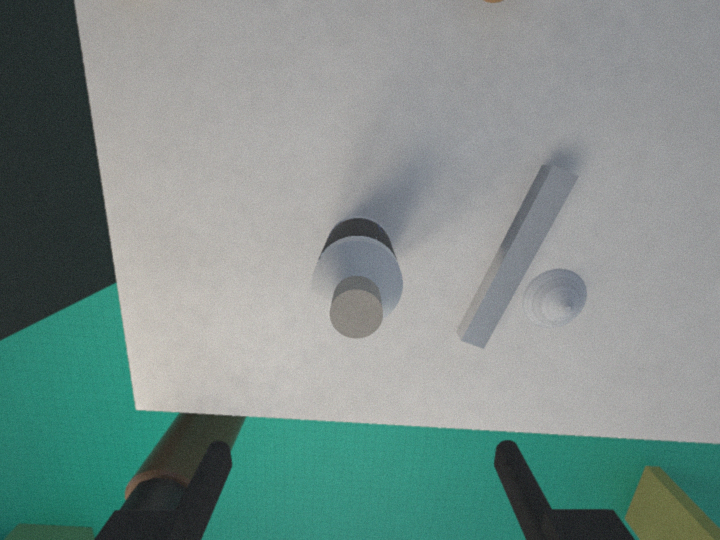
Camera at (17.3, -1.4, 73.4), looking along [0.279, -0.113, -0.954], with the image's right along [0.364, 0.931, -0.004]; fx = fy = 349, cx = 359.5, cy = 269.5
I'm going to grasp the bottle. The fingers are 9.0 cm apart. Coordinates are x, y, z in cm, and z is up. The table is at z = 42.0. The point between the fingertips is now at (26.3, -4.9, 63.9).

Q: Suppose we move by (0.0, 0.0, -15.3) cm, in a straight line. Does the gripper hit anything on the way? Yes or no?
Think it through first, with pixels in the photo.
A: Path of the gripper's tip: (362, 453) to (362, 292)
Height above the table: 21.9 cm to 6.6 cm
After 13.8 cm, the body of the gripper hits the bottle at (345, 336).
Answer: Yes
